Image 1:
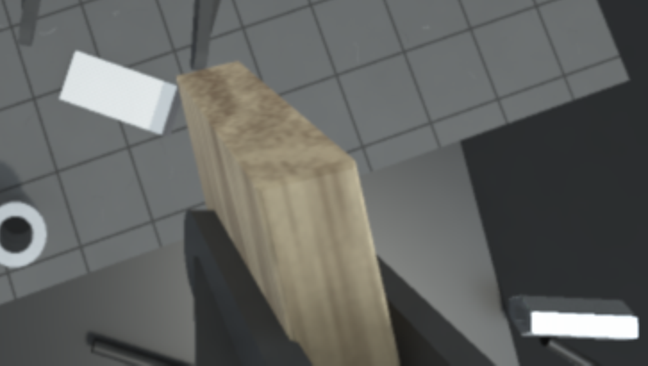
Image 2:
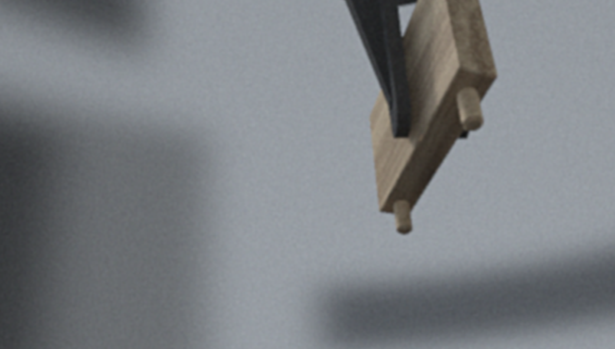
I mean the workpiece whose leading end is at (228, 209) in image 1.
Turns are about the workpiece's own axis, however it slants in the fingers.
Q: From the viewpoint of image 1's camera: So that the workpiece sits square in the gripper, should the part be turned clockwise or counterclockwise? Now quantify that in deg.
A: clockwise, 13.8 deg
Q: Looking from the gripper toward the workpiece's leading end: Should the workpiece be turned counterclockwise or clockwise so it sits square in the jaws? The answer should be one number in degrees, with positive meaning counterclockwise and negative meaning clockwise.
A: -13.8
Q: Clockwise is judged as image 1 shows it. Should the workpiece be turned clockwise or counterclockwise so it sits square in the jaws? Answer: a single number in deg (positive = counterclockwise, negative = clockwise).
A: -13.8
